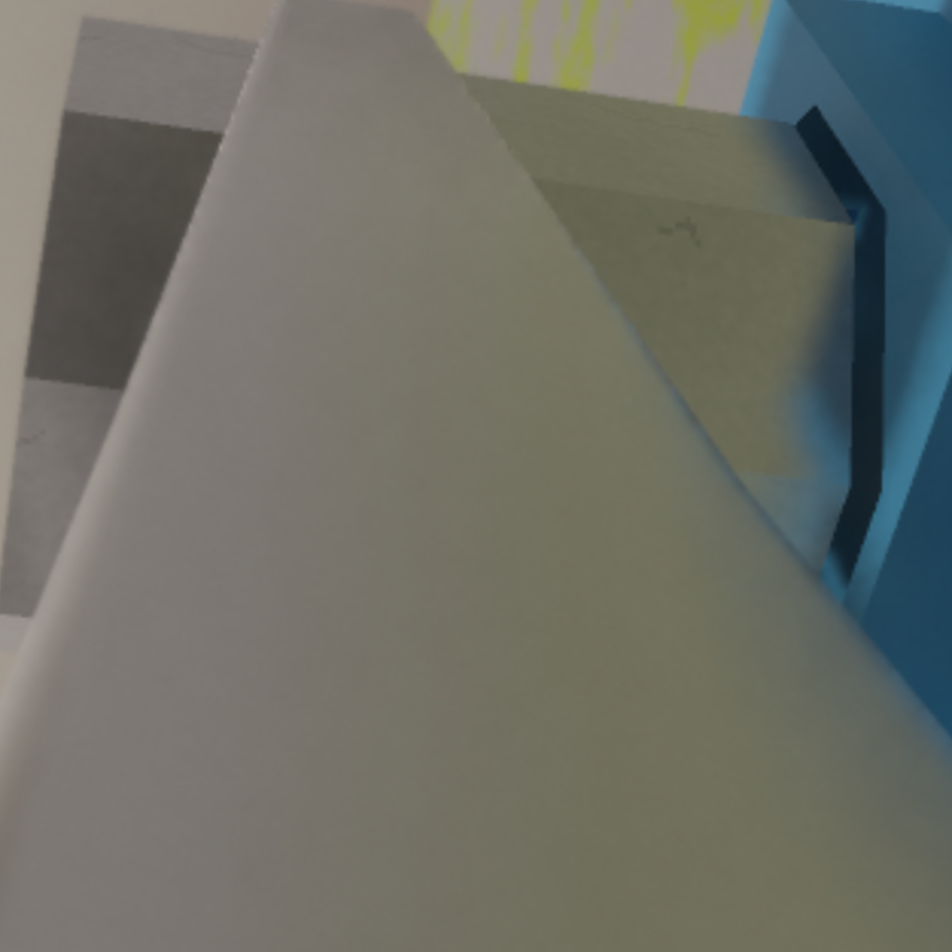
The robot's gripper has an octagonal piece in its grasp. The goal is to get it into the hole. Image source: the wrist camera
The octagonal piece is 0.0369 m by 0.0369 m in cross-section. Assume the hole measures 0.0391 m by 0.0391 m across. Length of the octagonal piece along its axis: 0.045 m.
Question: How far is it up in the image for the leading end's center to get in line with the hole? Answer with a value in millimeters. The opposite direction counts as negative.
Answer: 0
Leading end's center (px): [742, 430]
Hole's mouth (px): [761, 430]
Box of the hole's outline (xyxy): [665, 120, 885, 745]
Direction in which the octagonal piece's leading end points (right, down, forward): [0.98, 0.13, 0.12]
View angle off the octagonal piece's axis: 72 degrees
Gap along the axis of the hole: 1 mm
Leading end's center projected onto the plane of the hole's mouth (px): [759, 432]
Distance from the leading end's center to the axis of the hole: 0 mm
